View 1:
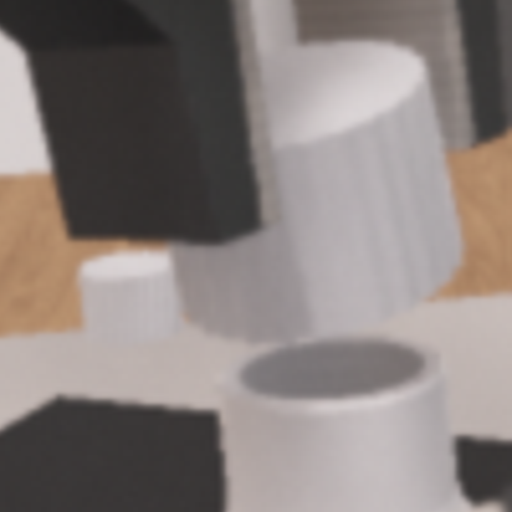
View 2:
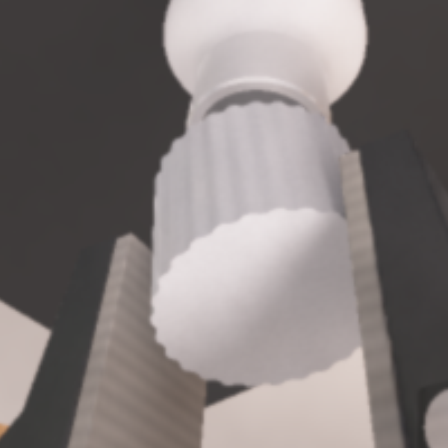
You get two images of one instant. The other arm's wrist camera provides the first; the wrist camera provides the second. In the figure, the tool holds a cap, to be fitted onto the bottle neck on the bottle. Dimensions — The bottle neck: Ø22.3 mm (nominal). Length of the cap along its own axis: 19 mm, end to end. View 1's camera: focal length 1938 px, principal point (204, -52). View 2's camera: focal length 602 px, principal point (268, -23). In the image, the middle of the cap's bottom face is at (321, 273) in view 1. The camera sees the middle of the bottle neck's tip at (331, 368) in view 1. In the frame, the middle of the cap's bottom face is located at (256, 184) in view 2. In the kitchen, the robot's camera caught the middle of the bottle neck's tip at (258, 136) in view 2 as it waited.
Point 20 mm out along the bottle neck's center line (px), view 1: (312, 166)
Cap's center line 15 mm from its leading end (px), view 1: (288, 130)
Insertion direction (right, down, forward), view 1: [0.10, 0.99, 0.09]
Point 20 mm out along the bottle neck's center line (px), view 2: (251, 252)
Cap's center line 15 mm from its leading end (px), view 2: (272, 275)
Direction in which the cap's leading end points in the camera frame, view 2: [-0.14, -0.40, 0.91]
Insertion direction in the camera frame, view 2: [0.03, -0.50, 0.87]
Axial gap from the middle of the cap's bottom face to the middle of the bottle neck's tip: 9 mm
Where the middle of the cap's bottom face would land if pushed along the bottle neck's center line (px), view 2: (259, 135)
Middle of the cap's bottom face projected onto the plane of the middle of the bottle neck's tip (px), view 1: (330, 368)
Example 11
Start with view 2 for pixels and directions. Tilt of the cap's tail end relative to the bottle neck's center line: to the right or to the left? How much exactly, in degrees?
Right, 10 degrees
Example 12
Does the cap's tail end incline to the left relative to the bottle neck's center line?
No
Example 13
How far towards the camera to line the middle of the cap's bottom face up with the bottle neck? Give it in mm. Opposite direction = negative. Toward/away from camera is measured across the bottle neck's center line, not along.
0
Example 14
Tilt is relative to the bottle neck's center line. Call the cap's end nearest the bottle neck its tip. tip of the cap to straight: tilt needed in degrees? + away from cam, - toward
-7°
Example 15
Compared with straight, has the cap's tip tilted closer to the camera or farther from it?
Farther from the camera.
